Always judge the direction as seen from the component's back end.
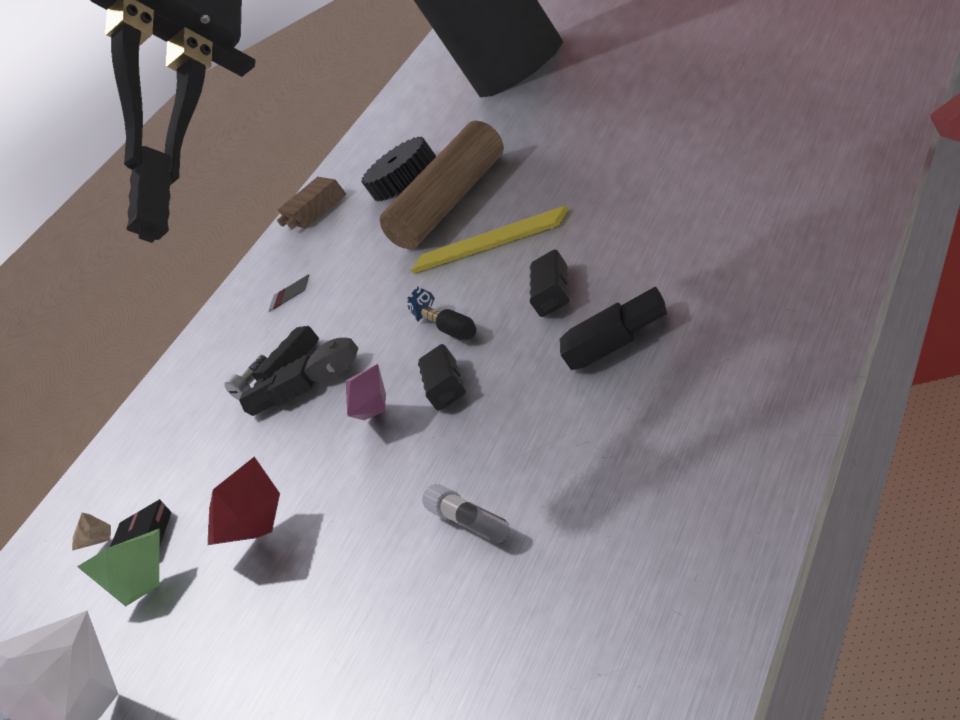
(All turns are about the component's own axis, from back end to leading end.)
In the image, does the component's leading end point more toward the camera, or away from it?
toward
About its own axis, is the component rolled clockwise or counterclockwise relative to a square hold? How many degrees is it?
clockwise, 7°
